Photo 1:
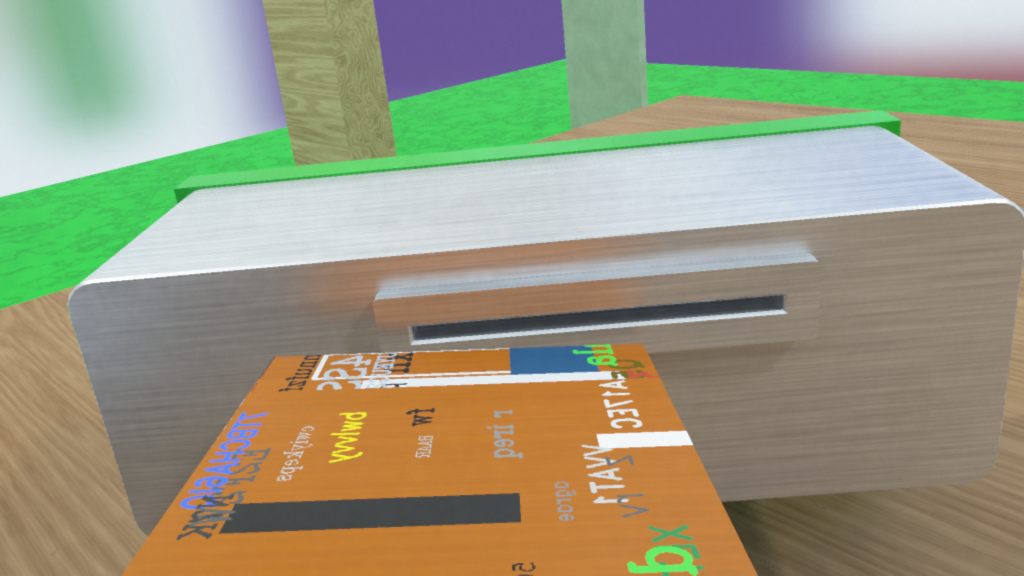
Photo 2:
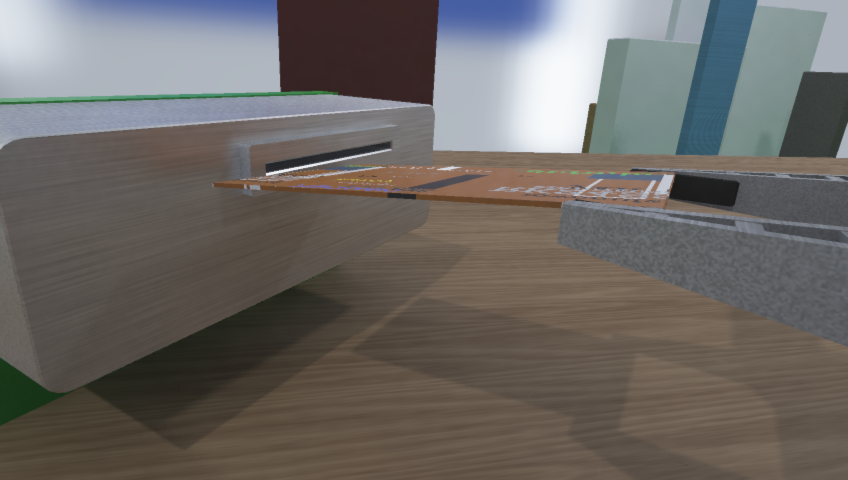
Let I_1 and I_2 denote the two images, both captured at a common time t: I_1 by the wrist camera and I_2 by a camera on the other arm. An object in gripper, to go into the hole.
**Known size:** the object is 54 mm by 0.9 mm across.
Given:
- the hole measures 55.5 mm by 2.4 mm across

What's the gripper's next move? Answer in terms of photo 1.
Tilt the object's rear end 2 degrees left and 7 degrees to the far side, pivoting on its leading end. Roll it 4 degrees counterclockwise, as seen from its rear end. Shift the object 20.3 mm right and 3.5 mm to the near side. Then push it straight in.
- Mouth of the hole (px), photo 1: [596, 319]
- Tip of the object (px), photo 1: [459, 352]
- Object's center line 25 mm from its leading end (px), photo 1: [451, 423]
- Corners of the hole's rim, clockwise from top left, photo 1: [411, 327], [784, 296], [783, 310], [413, 342]
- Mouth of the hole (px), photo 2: [339, 155]
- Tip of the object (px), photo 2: [299, 173]
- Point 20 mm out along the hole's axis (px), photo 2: [396, 165]
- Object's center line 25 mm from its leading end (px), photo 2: [381, 176]
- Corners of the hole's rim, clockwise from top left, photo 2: [266, 164], [391, 141], [391, 148], [267, 173]
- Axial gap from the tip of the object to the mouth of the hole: 3.8 mm
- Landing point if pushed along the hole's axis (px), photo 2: [288, 171]
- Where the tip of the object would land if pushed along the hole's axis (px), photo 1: [460, 341]

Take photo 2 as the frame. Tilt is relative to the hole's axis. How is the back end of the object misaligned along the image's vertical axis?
Tilted up
